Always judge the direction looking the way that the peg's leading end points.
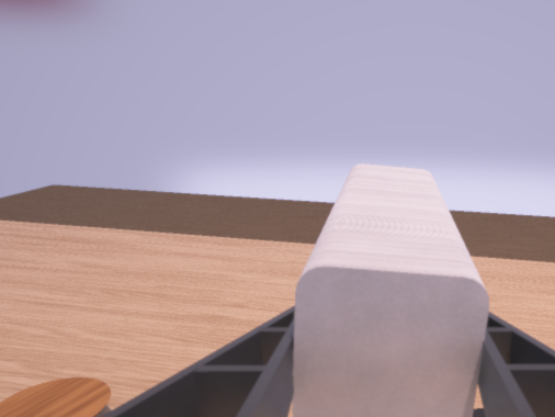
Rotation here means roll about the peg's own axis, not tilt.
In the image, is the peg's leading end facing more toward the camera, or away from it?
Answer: Away
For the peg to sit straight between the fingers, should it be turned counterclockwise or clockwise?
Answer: Counterclockwise
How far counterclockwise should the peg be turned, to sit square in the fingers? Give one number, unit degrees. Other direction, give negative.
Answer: 4
